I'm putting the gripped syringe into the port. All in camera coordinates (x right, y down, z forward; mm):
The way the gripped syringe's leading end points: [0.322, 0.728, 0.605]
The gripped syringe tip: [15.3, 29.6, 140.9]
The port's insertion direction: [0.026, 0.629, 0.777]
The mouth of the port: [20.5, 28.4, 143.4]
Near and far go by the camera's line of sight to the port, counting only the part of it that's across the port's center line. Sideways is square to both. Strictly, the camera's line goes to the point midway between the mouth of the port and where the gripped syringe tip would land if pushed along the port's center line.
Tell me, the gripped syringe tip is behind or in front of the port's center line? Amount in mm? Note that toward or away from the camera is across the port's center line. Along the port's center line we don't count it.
In front, 4 mm
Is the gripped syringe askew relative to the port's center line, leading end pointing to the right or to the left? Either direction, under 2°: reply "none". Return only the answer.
Right
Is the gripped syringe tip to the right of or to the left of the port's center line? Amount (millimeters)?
Left, 5 mm
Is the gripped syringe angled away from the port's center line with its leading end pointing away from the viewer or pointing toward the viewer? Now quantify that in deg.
Toward, 7°
